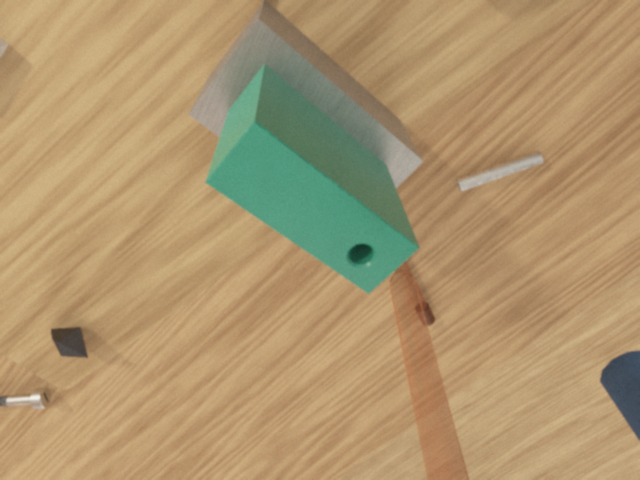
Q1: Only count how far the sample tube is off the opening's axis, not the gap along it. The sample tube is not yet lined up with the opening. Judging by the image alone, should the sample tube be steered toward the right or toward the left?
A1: Toward the left
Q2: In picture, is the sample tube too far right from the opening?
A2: Yes
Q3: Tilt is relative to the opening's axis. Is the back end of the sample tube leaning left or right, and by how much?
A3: Left, 2.6°
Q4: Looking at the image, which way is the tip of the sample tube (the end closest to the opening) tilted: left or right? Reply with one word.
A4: right
